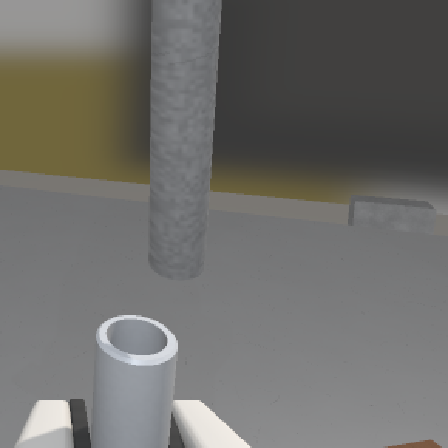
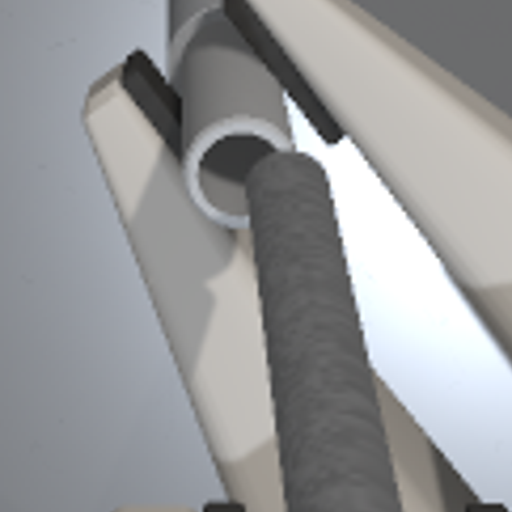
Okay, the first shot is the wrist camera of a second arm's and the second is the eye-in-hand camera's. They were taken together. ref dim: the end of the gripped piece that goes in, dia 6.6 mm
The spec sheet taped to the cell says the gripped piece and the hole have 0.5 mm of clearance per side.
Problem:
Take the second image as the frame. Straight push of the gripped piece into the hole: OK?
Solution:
No. Tilt the gripped piece's rear end 10° to the near side, pivoting on its leading end. Shift the gripped piece 3.5 mm left and 2.6 mm to the far side. Then slide it straight in.
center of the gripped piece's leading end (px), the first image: (176, 262)
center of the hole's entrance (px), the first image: (136, 336)
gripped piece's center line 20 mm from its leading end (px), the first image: (182, 107)
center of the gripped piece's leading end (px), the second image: (287, 186)
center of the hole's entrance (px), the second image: (241, 174)
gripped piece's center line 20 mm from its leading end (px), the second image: (317, 360)
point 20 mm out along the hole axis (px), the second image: (254, 285)
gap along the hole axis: 9.8 mm
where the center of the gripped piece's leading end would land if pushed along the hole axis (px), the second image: (278, 140)
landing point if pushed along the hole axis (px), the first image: (170, 333)
